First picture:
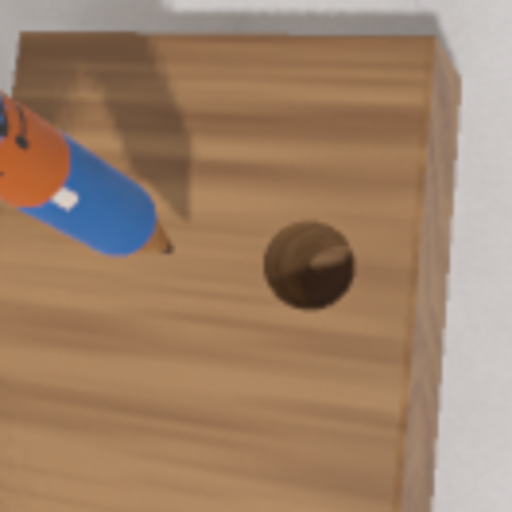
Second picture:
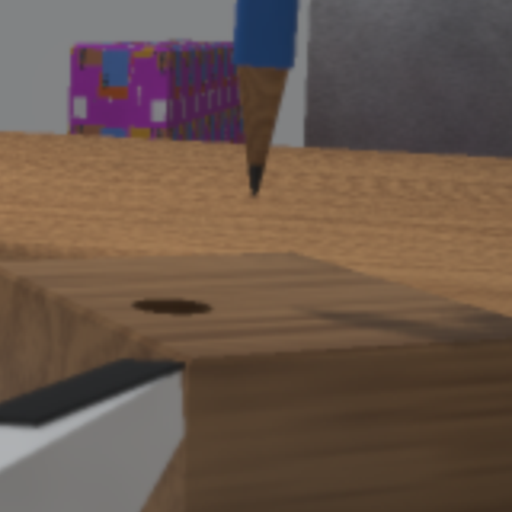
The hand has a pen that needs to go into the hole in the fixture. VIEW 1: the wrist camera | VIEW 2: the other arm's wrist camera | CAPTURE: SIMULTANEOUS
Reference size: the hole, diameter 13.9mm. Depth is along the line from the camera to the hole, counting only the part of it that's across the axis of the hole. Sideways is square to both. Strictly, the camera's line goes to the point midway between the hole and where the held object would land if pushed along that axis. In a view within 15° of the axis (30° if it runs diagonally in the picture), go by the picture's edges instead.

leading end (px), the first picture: (170, 249)
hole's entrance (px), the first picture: (308, 265)
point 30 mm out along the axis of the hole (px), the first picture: (256, 235)
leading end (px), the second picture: (254, 196)
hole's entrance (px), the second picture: (172, 306)
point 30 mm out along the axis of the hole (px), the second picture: (179, 129)
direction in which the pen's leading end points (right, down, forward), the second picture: [-0.06, 0.99, 0.09]
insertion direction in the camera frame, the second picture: [-0.04, 1.00, 0.05]
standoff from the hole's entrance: 18.4 mm
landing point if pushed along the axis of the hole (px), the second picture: (249, 300)
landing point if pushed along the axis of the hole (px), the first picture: (206, 266)
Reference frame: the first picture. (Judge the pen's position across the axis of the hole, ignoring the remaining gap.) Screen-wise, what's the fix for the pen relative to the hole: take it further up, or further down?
Take it further up on the screen.
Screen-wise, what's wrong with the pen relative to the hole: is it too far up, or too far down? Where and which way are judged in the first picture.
It's too far down on the screen.
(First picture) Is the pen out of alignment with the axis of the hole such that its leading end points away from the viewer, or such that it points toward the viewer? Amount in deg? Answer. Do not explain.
toward, 1 degree
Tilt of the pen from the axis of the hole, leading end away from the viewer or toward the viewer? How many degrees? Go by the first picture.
toward, 1 degree
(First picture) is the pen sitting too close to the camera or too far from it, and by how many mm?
too far from the camera, 14.2 mm
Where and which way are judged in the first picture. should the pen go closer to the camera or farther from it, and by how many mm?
closer to the camera, 14.2 mm
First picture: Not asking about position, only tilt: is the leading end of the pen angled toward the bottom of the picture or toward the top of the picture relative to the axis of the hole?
down
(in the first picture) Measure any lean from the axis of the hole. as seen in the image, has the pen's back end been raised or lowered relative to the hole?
it's been raised.
